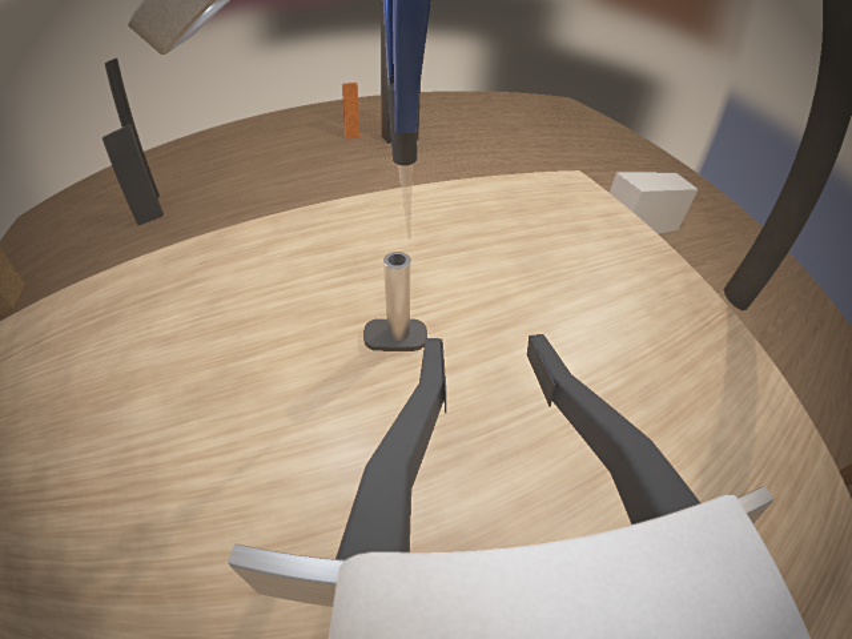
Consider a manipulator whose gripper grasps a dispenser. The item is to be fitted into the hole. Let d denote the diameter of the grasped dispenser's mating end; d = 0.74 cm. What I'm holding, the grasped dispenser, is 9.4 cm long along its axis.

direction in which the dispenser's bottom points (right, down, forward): [0.01, 0.56, 0.83]
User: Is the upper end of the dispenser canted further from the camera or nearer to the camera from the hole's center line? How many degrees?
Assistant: nearer, 6.0 deg
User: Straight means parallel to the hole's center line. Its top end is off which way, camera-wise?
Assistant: Toward the camera.
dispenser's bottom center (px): (409, 239)
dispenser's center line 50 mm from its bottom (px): (405, 166)
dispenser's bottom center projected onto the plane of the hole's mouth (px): (408, 264)
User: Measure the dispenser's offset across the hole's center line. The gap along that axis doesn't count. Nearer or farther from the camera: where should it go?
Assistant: farther
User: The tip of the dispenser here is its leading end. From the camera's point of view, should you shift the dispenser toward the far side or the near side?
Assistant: The far side
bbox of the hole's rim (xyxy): [388, 254, 406, 265]
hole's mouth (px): (397, 259)
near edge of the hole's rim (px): (397, 265)
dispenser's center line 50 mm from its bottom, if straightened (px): (410, 161)
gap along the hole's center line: 20.0 mm
